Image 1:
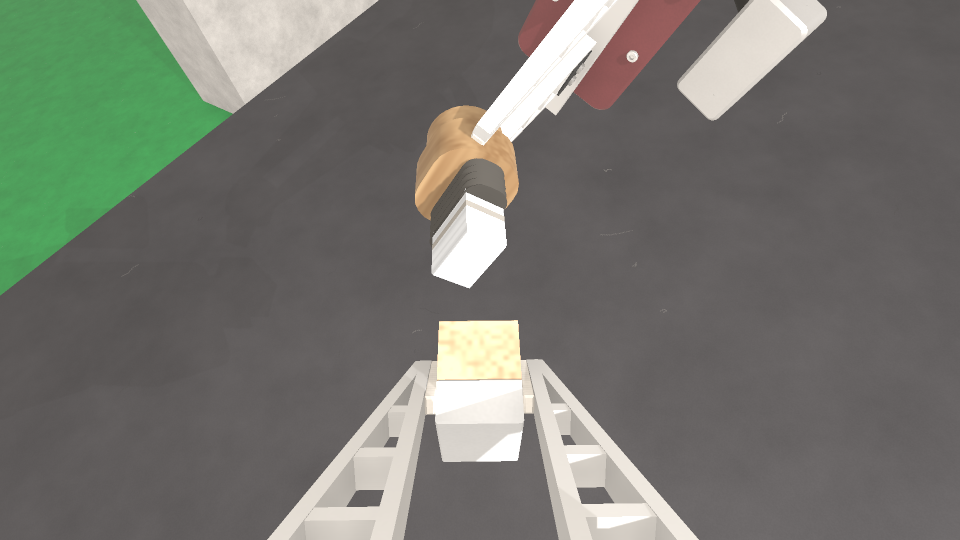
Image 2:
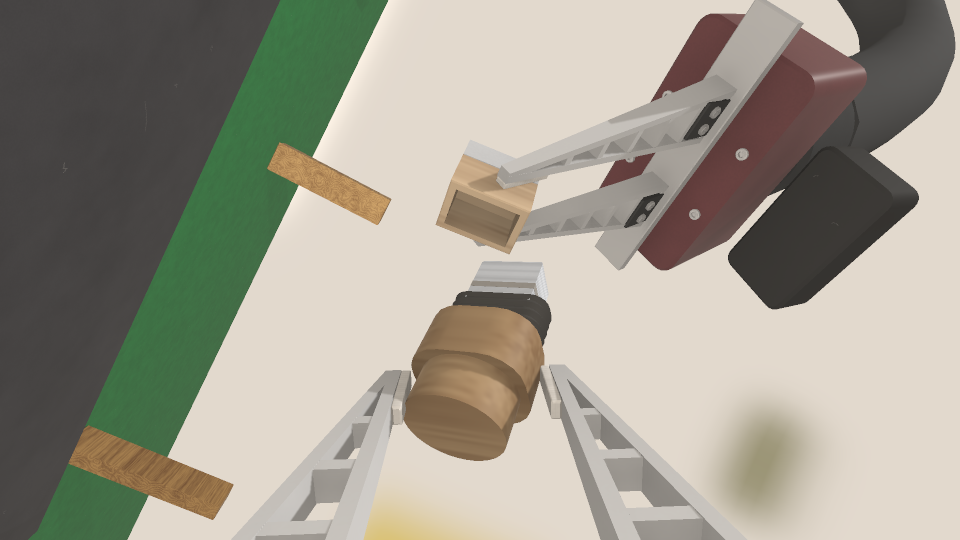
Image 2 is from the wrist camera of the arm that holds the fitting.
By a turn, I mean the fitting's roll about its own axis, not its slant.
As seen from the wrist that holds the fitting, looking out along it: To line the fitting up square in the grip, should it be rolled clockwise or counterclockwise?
clockwise
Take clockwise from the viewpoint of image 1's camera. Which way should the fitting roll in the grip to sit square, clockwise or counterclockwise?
counterclockwise
